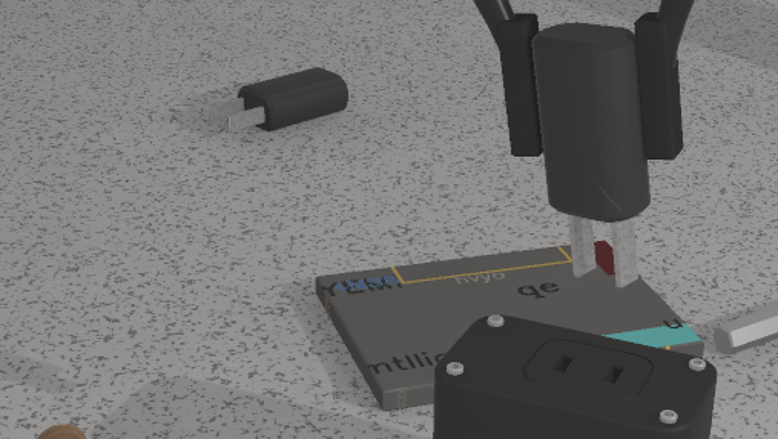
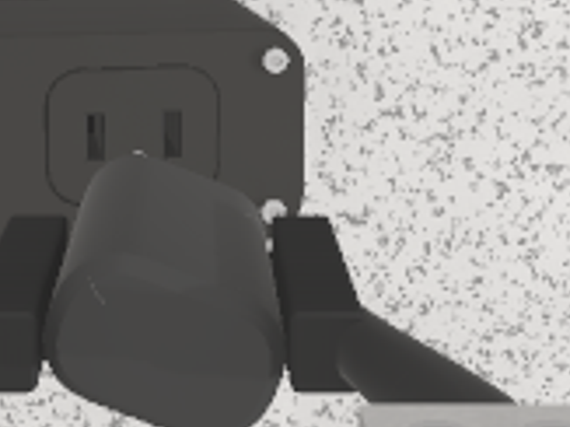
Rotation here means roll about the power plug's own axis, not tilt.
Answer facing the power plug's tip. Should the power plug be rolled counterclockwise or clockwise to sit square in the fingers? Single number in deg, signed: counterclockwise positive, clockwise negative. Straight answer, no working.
-22
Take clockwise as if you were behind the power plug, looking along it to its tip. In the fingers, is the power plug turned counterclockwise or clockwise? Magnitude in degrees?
Clockwise, 22°
